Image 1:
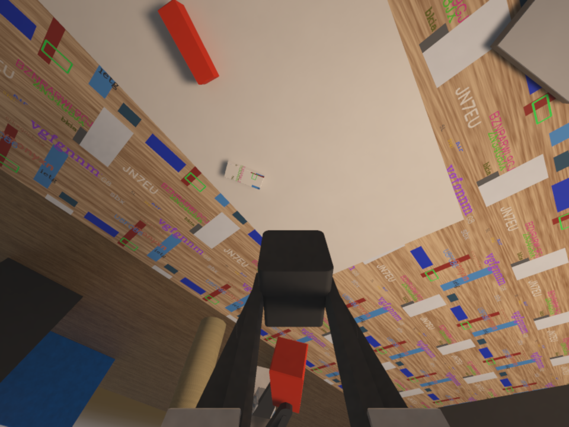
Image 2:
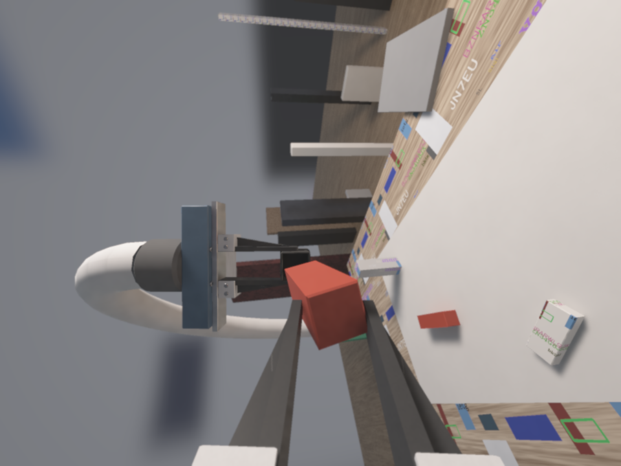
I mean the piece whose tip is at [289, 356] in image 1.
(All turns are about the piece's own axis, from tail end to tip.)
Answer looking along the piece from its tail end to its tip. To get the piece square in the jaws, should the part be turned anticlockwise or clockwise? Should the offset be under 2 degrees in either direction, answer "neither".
clockwise

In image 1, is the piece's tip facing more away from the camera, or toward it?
toward
